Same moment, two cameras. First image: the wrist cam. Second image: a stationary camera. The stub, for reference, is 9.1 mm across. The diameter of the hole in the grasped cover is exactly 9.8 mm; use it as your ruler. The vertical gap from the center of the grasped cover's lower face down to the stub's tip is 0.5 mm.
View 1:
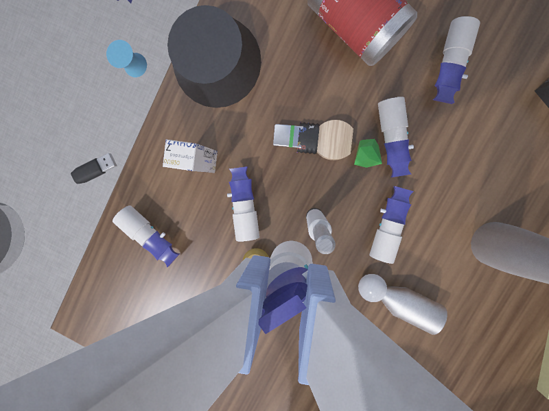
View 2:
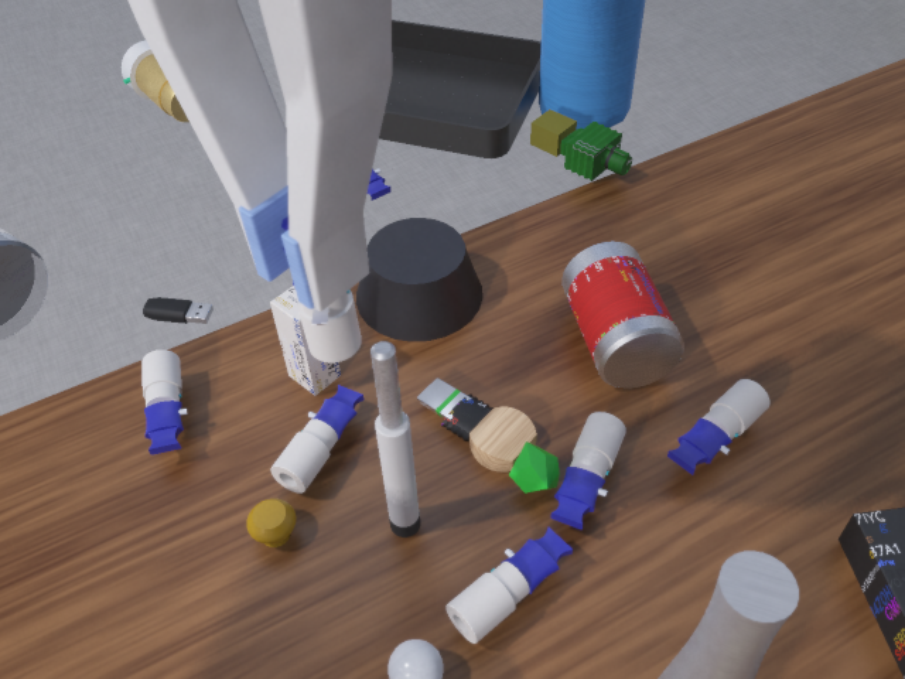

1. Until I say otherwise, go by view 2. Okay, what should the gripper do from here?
Swing the grasped cover's tail end 2° right, pivoting on its leading end. Move the grasped cover 16.6 mm right and 5.7 mm towards the camera. Then push it straight on.
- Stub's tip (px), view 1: (325, 245)
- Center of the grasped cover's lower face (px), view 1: (291, 260)
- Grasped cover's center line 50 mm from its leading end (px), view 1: (283, 304)
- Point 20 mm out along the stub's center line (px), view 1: (329, 255)
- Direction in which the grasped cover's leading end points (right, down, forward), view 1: [0.10, -0.10, 0.99]
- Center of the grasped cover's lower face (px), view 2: (335, 342)
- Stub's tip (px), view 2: (382, 348)
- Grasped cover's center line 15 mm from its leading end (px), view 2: (328, 314)
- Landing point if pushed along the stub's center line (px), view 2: (335, 343)
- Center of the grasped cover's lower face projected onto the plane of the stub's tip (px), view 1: (291, 260)
